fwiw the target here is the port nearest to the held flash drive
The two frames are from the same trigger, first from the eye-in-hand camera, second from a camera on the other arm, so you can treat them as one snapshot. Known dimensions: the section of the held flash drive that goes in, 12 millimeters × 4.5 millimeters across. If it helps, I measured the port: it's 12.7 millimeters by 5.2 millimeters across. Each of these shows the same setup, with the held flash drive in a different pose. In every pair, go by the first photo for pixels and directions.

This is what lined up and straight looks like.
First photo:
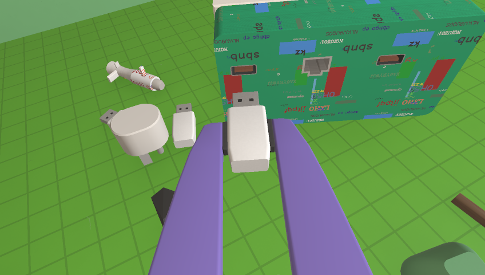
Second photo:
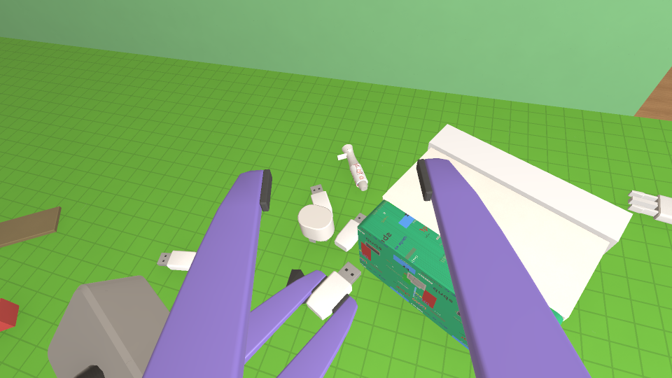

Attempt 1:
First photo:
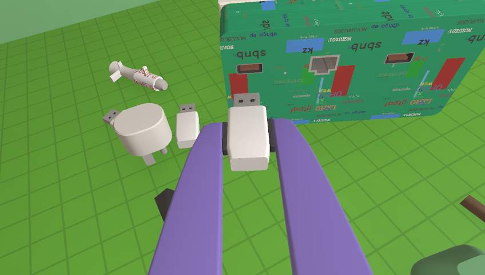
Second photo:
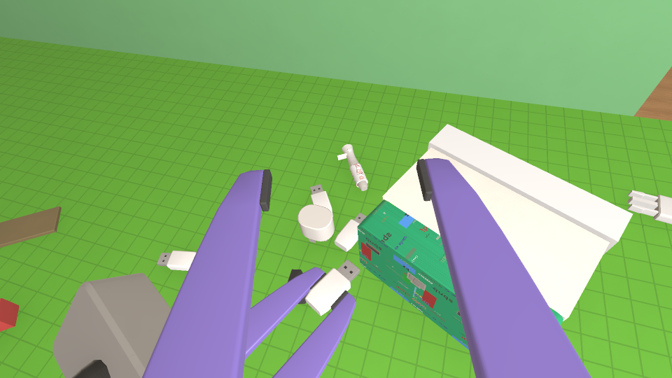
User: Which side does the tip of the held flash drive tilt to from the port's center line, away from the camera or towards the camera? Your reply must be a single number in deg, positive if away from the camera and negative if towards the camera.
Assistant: 2.3
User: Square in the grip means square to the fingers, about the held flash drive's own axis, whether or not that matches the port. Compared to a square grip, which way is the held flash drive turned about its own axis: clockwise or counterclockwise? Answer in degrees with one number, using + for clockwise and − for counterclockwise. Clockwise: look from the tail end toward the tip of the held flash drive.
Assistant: 0.0
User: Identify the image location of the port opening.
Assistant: [249, 68]

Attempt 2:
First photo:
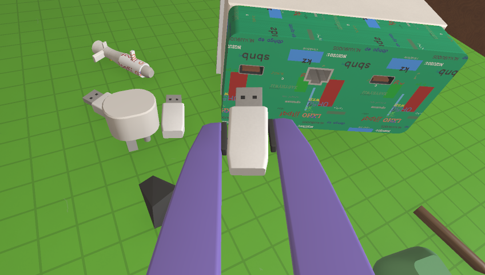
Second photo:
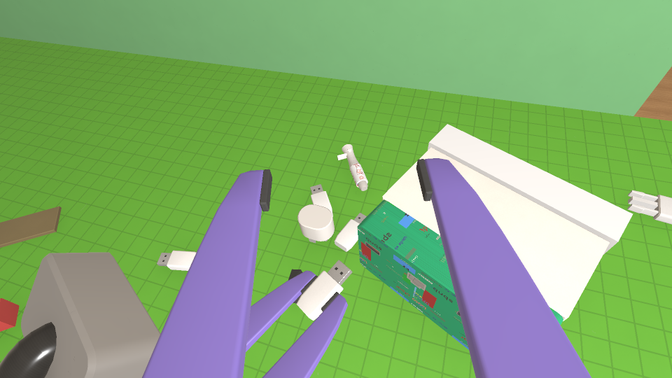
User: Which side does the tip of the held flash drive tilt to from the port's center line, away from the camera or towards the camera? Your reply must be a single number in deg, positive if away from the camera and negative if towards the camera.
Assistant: -11.9
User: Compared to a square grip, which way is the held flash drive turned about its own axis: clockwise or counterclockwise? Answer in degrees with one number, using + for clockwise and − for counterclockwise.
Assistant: -0.5
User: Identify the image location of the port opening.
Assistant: [251, 69]

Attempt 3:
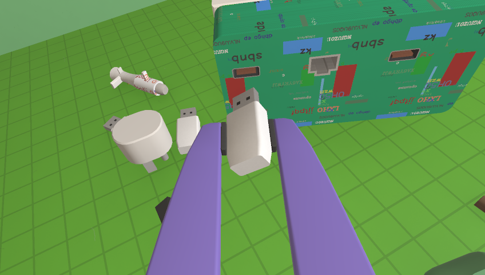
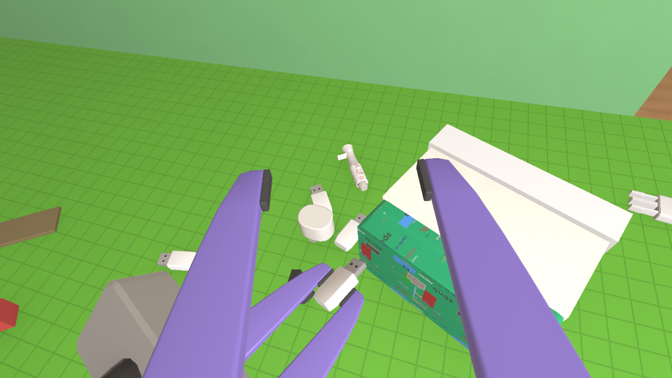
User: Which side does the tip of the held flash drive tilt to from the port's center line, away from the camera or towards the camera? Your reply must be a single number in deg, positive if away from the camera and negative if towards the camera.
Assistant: 0.0
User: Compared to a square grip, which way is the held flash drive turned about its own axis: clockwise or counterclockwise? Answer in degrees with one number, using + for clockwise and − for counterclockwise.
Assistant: -30.2
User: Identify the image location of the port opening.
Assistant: [246, 72]
